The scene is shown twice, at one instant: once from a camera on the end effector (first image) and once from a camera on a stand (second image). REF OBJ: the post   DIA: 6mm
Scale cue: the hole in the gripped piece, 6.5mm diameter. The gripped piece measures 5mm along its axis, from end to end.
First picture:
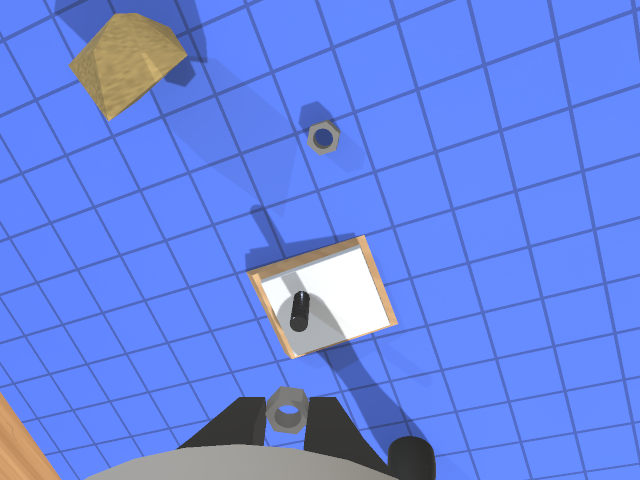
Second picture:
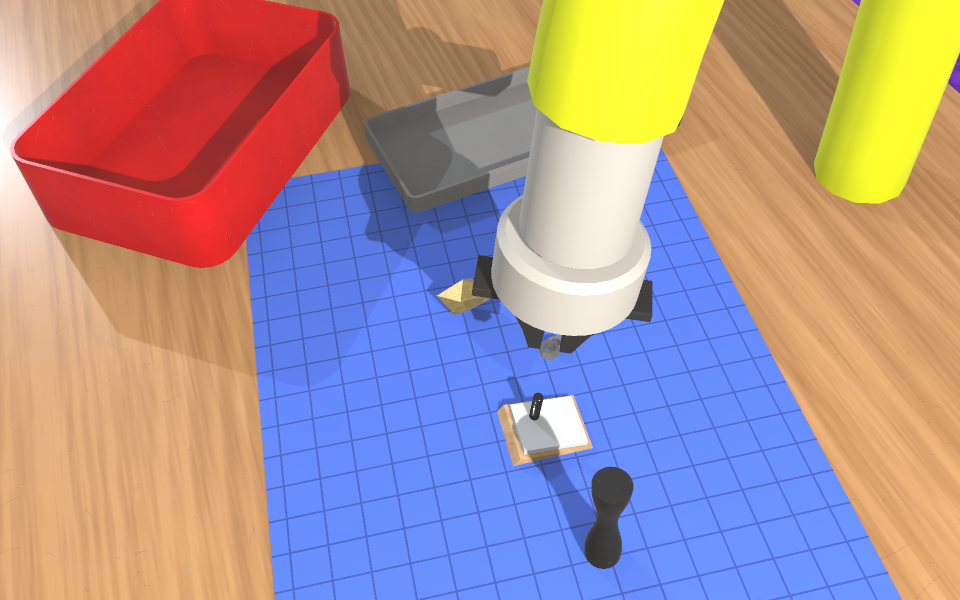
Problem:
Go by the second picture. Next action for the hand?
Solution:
It's lined up and straight, so slide it straight on.
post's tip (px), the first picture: [298, 324]
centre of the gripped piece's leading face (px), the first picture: [289, 402]
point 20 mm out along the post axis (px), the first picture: [294, 359]
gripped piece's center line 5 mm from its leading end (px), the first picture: [287, 416]
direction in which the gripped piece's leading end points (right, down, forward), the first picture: [0.02, -0.33, 0.94]
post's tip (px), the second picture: [538, 396]
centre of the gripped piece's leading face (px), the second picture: [548, 352]
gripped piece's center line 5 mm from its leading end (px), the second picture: [550, 347]
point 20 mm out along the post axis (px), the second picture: [543, 375]
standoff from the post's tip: 39 mm
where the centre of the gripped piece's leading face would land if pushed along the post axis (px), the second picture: [538, 396]
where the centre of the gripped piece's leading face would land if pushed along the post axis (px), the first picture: [298, 324]
